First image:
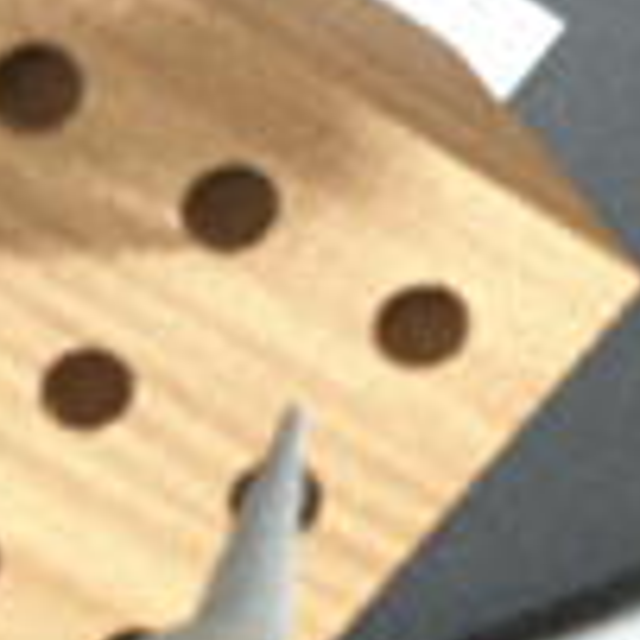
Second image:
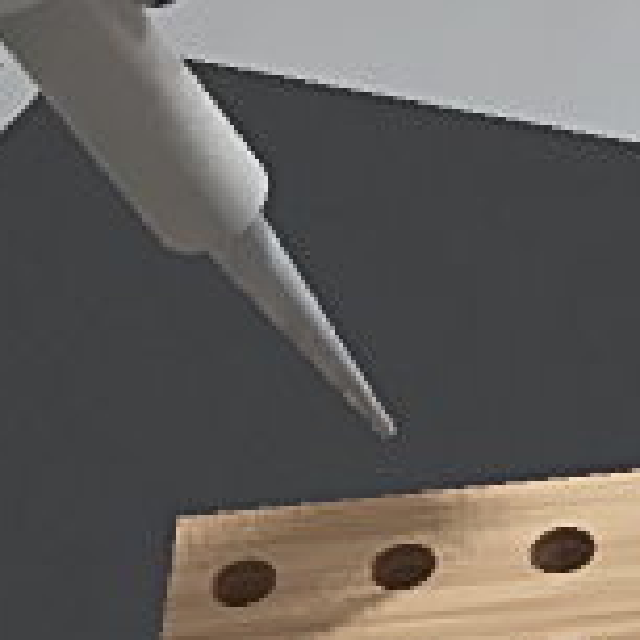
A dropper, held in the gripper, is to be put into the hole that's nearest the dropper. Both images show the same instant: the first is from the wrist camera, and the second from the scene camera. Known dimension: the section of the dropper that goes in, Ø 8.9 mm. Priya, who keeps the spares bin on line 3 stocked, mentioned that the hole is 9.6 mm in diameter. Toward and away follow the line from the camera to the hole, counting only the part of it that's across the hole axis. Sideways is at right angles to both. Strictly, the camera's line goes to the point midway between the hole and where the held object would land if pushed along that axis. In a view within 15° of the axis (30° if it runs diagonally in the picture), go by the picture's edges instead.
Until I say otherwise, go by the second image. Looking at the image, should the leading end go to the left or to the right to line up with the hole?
left
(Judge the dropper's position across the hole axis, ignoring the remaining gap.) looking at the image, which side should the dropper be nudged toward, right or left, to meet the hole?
left
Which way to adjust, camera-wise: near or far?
Far.
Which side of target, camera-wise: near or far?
Near.
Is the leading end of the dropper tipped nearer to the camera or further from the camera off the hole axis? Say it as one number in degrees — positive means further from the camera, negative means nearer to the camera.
6
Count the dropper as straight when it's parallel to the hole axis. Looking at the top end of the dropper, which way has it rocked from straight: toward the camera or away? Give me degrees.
Toward the camera, 6°
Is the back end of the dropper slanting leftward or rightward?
It slants leftward.
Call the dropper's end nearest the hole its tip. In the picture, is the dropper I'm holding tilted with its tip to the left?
No
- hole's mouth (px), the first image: (229,209)
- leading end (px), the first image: (294,413)
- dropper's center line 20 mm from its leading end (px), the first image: (267,521)
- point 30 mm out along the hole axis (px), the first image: (298,348)
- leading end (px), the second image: (389,432)
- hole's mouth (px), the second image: (403,566)
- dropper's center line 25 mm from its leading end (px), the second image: (303,322)
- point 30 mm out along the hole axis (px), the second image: (364,409)
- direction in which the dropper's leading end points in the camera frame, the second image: [0.31, 0.56, 0.77]
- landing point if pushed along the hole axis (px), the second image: (427,589)
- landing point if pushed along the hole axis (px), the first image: (227,269)
